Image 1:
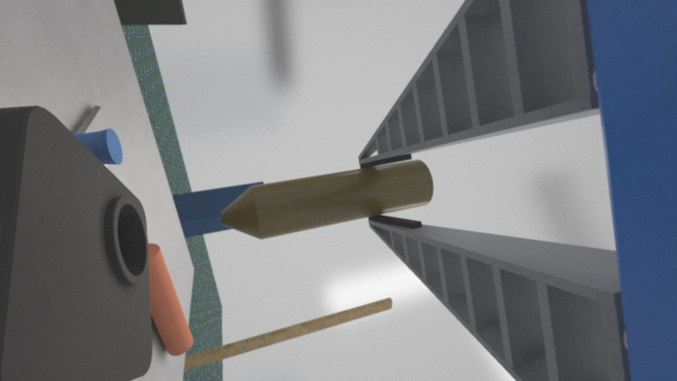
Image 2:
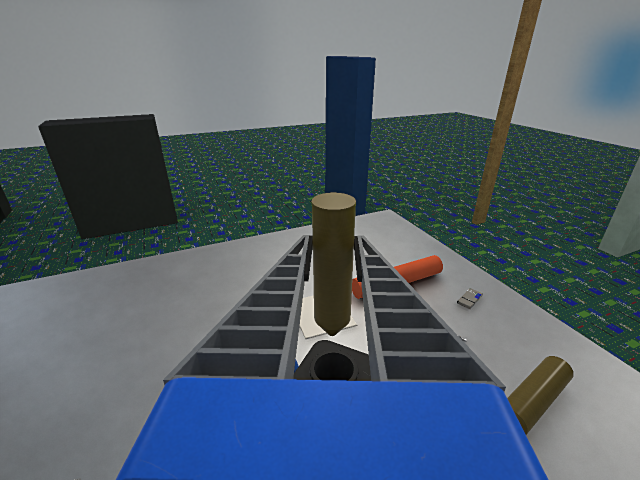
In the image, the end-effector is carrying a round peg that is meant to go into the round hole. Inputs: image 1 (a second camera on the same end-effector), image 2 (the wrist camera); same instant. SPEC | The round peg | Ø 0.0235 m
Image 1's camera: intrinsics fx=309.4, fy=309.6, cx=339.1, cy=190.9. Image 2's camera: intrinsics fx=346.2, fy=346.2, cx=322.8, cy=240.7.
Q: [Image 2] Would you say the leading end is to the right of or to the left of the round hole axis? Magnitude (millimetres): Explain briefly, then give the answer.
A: Leading end at (332, 333), round hole at (334, 367)
Gap along the axis ≈ 32.7 mm
Pushed straight in, it lands at (331, 367)
Its miss has a component of 2.6 px to the left
Scale that way ≈ 1.41 px/mm
Offset = 2.6 / 1.41 = 1.8 mm
Final answer: Left, 1.8 mm
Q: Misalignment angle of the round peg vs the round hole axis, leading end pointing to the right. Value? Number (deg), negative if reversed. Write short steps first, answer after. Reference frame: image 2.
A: Leading end at (332, 333)
50 mm back along its center line: (332, 270)
If it were straight, that would be at (333, 270)
The difference has a component of 0.6 px to the left
At about 1.68 px/mm, that's 0.6 / 1.68 = 0.4 mm
Its back end leans asin(0.4 / 50) = 0° that way
Final answer: 0
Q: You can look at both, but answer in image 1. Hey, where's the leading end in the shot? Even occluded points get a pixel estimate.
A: (221, 219)
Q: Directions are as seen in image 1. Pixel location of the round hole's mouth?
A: (133, 239)
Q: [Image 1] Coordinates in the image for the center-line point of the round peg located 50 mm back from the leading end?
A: (335, 198)
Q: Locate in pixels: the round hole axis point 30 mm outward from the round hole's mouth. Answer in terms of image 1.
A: (215, 224)
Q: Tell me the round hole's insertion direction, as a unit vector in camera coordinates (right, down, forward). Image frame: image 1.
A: [-0.94, 0.16, -0.29]
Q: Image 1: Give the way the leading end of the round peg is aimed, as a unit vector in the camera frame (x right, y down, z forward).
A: [-0.94, 0.17, -0.29]
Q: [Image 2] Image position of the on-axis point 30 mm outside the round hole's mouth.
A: (334, 336)
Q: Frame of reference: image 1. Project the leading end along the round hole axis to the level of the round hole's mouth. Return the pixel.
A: (132, 234)
